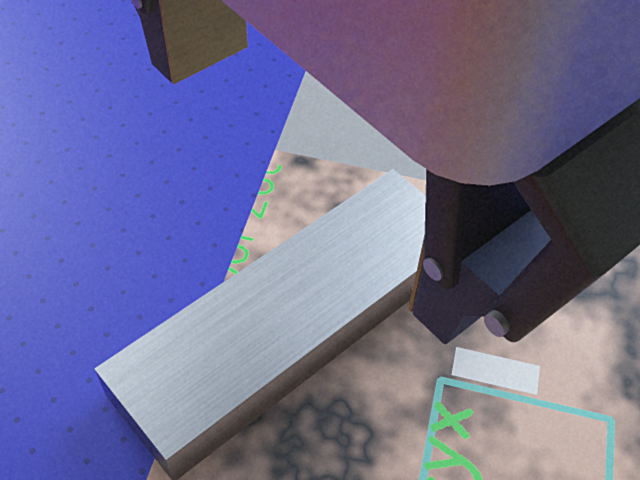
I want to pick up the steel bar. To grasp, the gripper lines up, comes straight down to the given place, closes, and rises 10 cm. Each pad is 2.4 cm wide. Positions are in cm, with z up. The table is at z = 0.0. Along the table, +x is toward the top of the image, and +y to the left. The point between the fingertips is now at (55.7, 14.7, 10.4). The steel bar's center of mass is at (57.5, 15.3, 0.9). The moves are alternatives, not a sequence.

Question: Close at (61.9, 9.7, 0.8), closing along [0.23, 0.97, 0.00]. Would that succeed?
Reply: No

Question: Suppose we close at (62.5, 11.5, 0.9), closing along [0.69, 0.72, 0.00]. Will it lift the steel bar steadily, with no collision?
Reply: No

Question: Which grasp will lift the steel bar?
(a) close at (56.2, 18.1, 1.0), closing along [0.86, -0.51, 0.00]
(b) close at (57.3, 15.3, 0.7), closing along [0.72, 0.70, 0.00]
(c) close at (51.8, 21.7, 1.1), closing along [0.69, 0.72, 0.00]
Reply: (b)

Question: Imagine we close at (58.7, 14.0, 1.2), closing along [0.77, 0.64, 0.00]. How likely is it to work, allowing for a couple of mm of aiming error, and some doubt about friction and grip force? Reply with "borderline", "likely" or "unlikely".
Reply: likely

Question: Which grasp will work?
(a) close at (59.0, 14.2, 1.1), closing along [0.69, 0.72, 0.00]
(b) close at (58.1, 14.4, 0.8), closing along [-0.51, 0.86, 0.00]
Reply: (a)

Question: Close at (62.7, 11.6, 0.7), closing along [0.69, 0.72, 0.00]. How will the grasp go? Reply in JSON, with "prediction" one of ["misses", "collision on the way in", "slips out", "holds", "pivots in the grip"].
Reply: {"prediction": "pivots in the grip"}
